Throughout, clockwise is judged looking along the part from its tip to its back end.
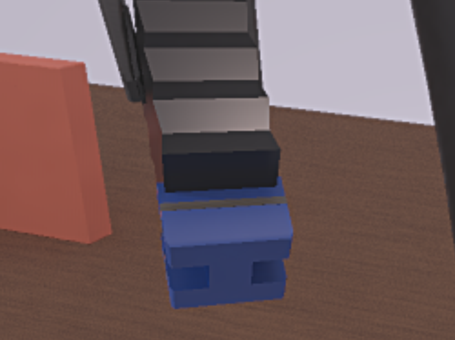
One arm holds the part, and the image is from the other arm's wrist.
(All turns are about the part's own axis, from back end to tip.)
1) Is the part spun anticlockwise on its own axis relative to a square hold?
no
